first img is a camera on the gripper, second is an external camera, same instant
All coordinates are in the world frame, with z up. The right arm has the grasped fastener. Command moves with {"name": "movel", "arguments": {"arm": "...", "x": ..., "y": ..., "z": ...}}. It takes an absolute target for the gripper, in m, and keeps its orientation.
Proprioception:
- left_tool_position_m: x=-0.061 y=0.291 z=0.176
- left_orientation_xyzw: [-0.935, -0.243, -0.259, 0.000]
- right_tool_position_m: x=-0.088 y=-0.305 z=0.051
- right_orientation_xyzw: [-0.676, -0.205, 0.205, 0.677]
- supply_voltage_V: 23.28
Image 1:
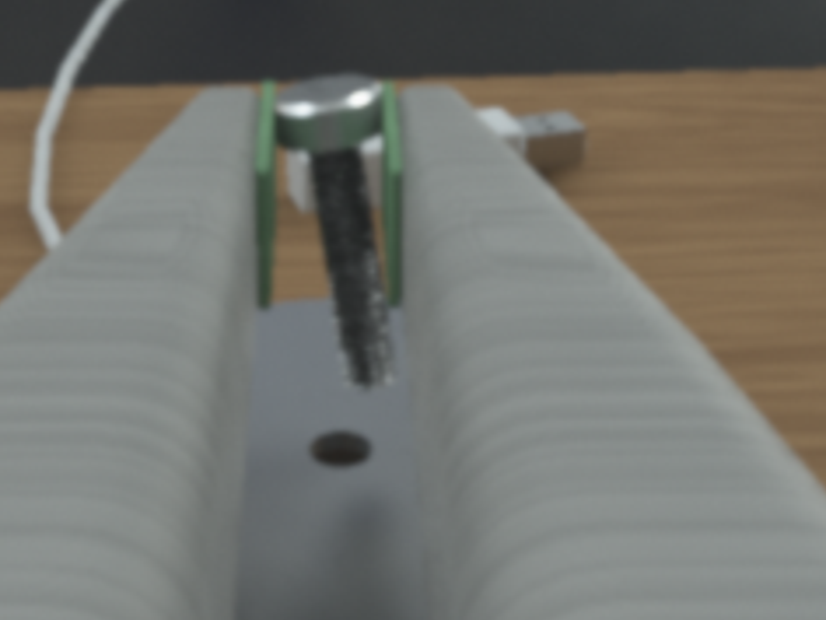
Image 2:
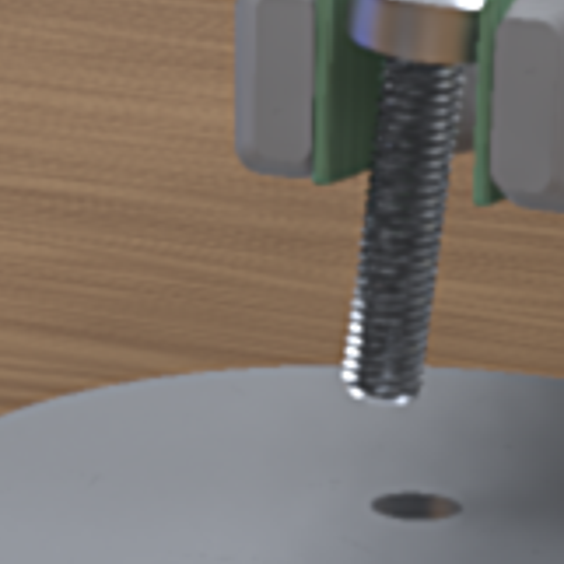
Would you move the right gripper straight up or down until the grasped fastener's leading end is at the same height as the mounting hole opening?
{"name": "movel", "arguments": {"arm": "right", "x": -0.088, "y": -0.305, "z": 0.042}}
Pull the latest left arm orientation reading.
[-0.935, -0.243, -0.259, 0.000]
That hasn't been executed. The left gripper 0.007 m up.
{"name": "movel", "arguments": {"arm": "left", "x": -0.061, "y": 0.291, "z": 0.183}}
